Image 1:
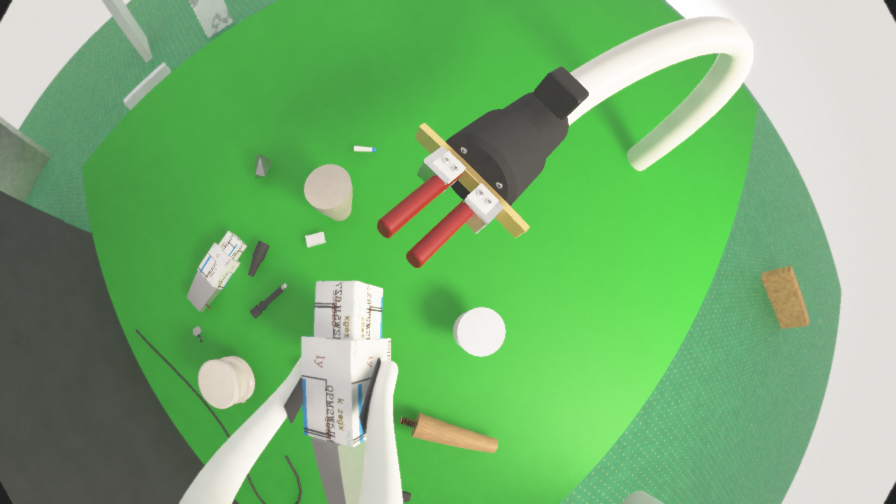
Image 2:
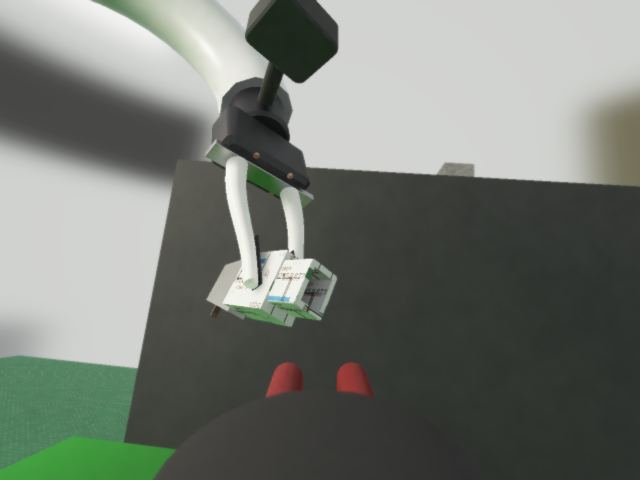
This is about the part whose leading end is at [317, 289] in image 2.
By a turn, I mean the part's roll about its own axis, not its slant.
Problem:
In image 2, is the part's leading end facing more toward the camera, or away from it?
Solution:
toward
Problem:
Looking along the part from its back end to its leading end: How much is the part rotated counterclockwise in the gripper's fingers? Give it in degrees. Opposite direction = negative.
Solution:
+13
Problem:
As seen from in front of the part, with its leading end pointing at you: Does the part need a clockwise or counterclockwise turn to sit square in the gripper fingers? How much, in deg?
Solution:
13° counterclockwise
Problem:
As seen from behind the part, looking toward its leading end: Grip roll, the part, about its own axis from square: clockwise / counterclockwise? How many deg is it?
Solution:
13° counterclockwise
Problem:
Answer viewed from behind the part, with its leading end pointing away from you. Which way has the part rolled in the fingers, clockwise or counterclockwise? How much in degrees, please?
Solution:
13° counterclockwise
